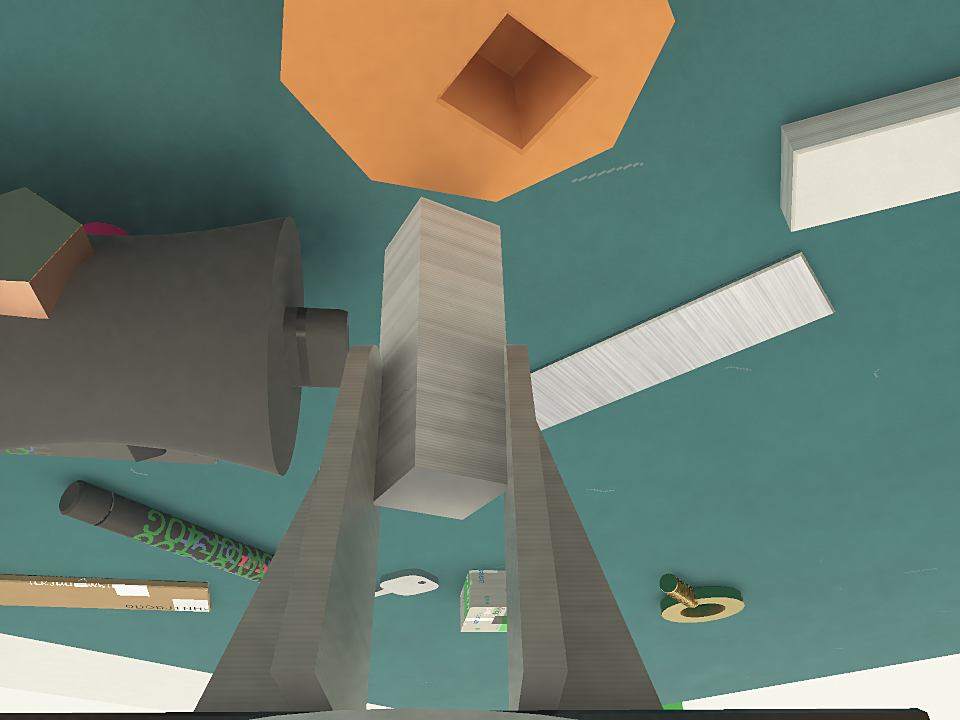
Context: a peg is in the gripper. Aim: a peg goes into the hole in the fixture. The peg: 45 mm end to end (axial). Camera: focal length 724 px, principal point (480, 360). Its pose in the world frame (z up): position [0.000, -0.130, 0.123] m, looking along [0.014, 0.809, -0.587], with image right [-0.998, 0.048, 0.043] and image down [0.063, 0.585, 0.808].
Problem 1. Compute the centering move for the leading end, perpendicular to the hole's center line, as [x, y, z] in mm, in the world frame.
[-13.2, -21.5, 0.0]
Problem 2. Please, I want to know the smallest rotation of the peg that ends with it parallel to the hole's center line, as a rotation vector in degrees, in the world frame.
[4, -1, 0]
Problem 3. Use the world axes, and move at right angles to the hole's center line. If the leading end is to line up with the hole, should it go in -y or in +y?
-y
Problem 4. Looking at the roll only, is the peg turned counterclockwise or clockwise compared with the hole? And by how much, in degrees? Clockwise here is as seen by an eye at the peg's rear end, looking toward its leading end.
counterclockwise, 8°
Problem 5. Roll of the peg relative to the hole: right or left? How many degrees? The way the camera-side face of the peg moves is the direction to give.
left, 8°
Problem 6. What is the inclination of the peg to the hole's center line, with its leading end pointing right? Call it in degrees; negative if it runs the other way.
+1
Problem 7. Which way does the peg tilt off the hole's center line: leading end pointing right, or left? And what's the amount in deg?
right, 1°
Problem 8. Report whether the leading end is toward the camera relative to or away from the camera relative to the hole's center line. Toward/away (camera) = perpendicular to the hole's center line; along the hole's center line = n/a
away
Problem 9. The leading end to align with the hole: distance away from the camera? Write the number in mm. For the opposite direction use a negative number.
-21.6
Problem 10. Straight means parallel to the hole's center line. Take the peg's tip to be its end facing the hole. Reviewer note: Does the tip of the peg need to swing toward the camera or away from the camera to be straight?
The tip needs to swing 4° away from the camera.
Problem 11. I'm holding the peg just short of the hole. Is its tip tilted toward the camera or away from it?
Toward the camera.
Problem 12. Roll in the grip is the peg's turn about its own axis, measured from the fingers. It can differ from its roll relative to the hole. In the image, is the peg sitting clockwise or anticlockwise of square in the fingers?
clockwise
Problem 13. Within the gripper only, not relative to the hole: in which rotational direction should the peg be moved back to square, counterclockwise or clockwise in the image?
Counterclockwise
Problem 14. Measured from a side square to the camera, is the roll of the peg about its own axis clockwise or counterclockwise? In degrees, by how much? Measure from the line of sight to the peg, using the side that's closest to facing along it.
clockwise, 27°
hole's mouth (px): (515, 89)
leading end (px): (441, 238)
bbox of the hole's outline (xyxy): [439, 15, 592, 151]
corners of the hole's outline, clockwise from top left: (507, 15), (592, 78), (522, 151), (439, 100)
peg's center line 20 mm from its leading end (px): (441, 337)
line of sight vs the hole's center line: 34°
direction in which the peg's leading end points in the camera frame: [-0.03, -0.85, 0.53]
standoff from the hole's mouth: 8.3 mm
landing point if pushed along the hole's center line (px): (440, 204)
